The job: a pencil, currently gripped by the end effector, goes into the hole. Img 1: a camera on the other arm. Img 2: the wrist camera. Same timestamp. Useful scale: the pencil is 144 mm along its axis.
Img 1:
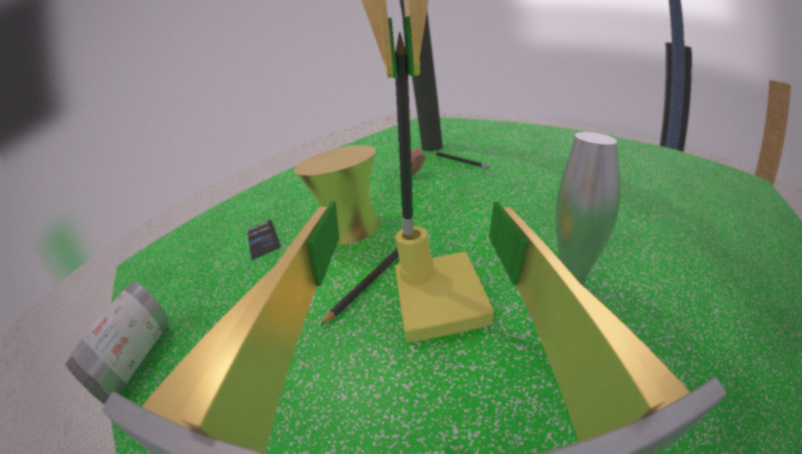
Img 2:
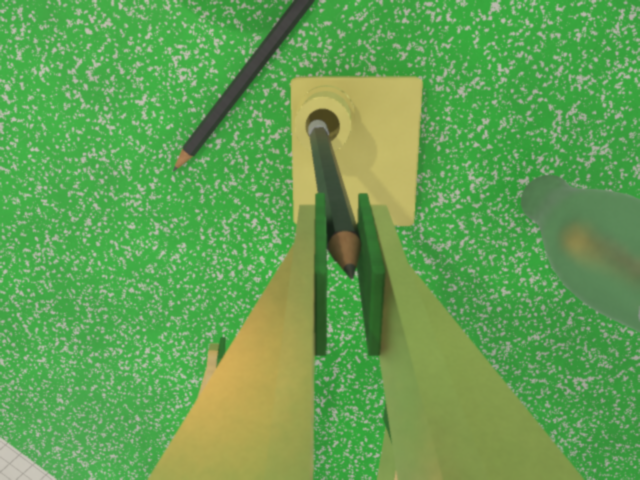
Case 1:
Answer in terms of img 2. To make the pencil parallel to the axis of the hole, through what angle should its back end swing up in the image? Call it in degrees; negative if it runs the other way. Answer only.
2

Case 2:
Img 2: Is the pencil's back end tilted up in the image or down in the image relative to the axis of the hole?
Down

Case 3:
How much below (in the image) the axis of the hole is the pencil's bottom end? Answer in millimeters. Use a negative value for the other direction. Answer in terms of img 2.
0.9

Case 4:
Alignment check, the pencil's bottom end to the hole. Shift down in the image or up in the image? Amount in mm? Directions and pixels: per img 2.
0.9 mm up

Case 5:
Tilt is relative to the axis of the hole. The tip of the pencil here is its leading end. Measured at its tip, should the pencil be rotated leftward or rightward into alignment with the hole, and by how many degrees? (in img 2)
Rightward, 6°
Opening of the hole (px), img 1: (411, 234)
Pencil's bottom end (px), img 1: (408, 232)
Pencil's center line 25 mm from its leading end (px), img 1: (407, 204)
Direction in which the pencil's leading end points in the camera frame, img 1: [0.04, 0.84, 0.54]
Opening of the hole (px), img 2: (322, 126)
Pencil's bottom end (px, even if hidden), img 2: (317, 129)
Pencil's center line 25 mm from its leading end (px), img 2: (320, 141)
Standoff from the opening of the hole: 2.6 mm
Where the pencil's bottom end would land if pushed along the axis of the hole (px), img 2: (317, 128)
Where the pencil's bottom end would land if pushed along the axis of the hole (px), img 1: (408, 235)
